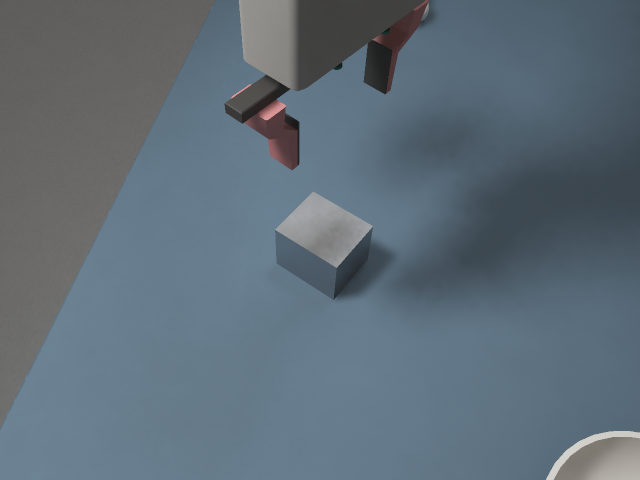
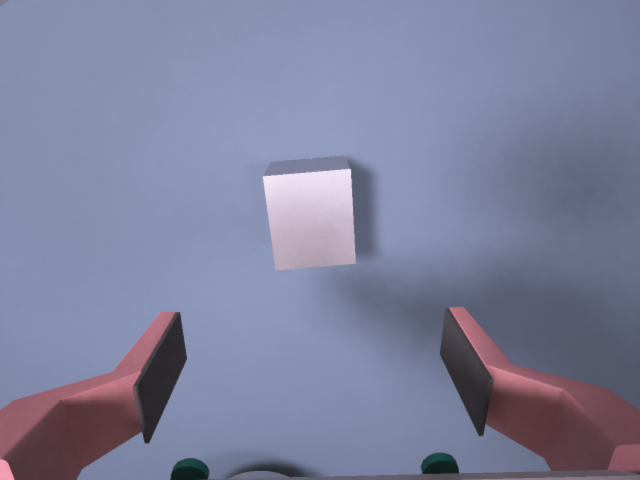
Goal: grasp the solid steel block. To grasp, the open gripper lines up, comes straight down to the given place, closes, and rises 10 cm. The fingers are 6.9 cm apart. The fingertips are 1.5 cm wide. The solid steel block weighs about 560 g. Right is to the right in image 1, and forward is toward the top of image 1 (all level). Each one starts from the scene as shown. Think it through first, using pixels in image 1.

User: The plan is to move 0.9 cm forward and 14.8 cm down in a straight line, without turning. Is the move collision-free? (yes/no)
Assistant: Path of the gripper's tip: (333, 121) to (322, 266)
Height above the table: 12.8 cm to -1.9 cm
After 12.9 cm, a finger hits the table at (363, 227).
Answer: no

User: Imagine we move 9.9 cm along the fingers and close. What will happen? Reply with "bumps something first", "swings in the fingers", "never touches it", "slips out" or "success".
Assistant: Open fingertips: (289, 269) and (359, 205)
Their height above the table: 2.9 cm
Way in: clear.
The fingers overlap it by 0.8 cm from their tips.
Width at the pads: 4.0 cm
Once gripped, the pads press on it head-on.
Weight: about 560 g
Center of mass: (323, 245), 0.1 cm horizontally from the middle of where it's gripped
The pads can hold that.
Answer: success

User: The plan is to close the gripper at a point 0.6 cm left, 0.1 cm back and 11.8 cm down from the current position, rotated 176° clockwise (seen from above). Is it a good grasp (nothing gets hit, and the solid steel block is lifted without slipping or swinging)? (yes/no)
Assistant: Open fingertips: (282, 289) and (345, 222)
Their height above the table: 1.0 cm
Way in: clear.
The fingers overlap it by 2.7 cm from their tips.
Width at the pads: 3.9 cm
Once gripped, the pads press on it head-on.
Weight: about 560 g
Center of mass: (323, 245), 0.3 cm horizontally from the middle of where it's gripped
The pads can hold that.
Answer: yes

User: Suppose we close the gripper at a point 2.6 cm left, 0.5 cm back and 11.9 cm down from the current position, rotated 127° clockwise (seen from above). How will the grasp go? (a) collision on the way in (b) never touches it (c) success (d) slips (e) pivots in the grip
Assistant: Open fingertips: (276, 219) and (295, 303)
Their height above the table: 1.0 cm
Way in: clear.
The fingers overlap it by 2.8 cm from their tips.
They meet a corner or a slope.
That's too steep for friction to hold.
Answer: d

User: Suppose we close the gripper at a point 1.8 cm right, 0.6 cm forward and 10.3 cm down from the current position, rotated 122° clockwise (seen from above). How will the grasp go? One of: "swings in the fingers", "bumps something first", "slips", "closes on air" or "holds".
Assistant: Open fingertips: (337, 194) and (371, 275)
Their height above the table: 2.5 cm
Way in: clear.
The fingers overlap it by 1.3 cm from their tips.
They meet a corner or a slope.
That's too steep for friction to hold.
Answer: slips

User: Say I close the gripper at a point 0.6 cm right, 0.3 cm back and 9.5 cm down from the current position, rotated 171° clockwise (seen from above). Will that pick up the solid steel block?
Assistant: Open fingertips: (306, 275) and (362, 201)
Their height above the table: 3.4 cm
Way in: clear.
The fingers overlap it by 0.4 cm from their tips.
Width at the pads: 4.0 cm
Once gripped, the pads press on it head-on.
Weight: about 560 g
Center of mass: (323, 245), 0.8 cm horizontally from the middle of where it's gripped
The pads can hold that.
Answer: Yes

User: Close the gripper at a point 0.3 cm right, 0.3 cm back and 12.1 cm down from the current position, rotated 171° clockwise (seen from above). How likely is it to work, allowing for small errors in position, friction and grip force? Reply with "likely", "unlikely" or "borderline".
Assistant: Open fingertips: (301, 296) and (355, 224)
Their height above the table: 0.8 cm
Way in: clear.
The fingers overlap it by 3.0 cm from their tips.
Width at the pads: 4.0 cm
Once gripped, the pads press on it head-on.
Weight: about 560 g
Center of mass: (323, 245), 0.5 cm horizontally from the middle of where it's gripped
The pads can hold that.
Answer: likely

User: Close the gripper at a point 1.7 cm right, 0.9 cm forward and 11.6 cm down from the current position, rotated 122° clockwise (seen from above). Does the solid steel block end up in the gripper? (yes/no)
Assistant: Open fingertips: (333, 203) and (366, 282)
Their height above the table: 1.2 cm
Way in: clear.
The fingers overlap it by 2.6 cm from their tips.
They meet a corner or a slope.
That's too steep for friction to hold.
Answer: no
